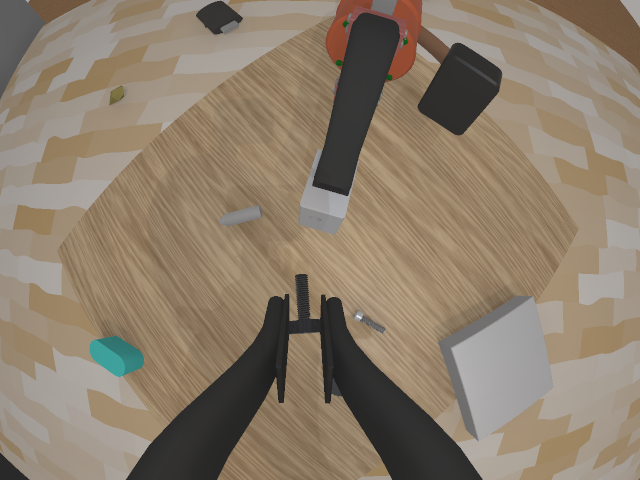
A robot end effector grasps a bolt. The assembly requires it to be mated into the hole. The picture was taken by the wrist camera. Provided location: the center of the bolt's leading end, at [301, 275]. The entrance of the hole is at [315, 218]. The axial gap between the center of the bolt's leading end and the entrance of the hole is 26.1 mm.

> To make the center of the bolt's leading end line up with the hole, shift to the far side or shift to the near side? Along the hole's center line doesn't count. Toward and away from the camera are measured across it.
far side

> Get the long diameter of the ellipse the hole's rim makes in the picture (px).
13

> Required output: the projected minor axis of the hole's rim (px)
4

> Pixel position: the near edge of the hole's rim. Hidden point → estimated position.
[315, 216]

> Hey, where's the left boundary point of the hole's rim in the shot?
[309, 216]

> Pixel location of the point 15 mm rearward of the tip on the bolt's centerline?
[304, 315]

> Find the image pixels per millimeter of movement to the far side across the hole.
0.8

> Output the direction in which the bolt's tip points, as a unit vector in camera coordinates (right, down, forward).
[-0.08, -0.93, 0.36]

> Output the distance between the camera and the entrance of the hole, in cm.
12.2 cm

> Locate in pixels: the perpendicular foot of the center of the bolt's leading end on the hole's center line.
[298, 277]

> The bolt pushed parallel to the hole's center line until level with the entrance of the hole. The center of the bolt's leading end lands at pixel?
[319, 212]

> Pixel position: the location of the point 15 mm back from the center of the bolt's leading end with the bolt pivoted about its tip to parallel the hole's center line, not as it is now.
[290, 314]
